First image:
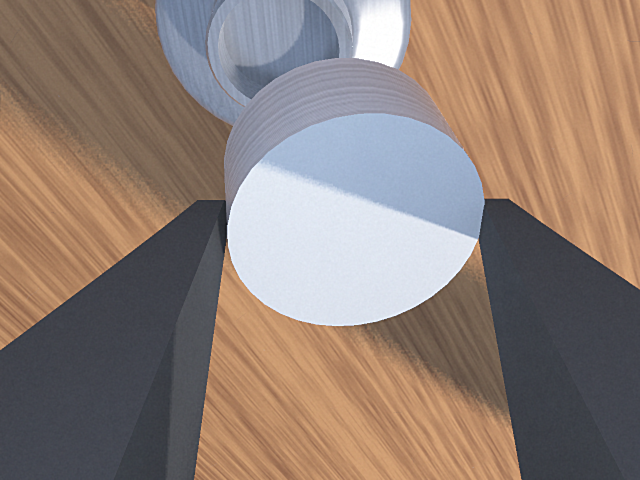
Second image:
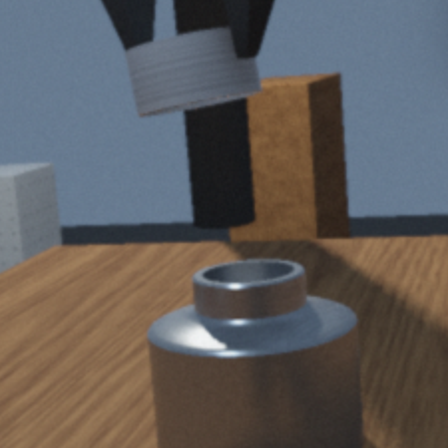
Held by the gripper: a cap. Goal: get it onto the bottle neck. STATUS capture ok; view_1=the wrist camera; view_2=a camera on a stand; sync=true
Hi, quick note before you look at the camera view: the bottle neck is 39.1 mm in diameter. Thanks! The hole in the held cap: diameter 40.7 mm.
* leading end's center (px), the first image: (337, 165)
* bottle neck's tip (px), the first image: (278, 51)
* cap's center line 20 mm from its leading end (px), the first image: (355, 224)
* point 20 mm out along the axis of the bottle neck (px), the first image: (273, 84)
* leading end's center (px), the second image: (200, 104)
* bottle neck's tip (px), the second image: (248, 271)
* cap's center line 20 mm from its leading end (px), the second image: (188, 47)
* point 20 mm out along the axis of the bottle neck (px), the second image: (244, 214)
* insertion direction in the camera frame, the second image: [0.07, 0.98, 0.16]
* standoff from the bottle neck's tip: 57.9 mm
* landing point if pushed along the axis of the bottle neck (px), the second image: (213, 268)
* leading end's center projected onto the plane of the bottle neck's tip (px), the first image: (336, 48)
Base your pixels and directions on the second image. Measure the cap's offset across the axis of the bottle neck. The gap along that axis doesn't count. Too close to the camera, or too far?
Too far.
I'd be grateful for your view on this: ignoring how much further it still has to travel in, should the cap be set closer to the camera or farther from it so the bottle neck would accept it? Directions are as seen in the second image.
closer
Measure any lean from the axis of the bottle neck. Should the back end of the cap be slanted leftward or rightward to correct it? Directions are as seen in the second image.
It should be slanted rightward.
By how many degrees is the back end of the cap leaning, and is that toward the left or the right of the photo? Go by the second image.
7°, toward the left.
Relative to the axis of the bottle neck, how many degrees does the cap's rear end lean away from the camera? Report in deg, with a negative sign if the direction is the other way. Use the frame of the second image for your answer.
5
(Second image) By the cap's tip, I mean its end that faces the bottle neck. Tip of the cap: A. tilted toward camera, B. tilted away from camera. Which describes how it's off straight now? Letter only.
A
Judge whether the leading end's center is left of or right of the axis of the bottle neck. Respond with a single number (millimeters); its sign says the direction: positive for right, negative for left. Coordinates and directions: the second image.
-12.0
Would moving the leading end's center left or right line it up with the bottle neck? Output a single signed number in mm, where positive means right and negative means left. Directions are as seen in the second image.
12.0
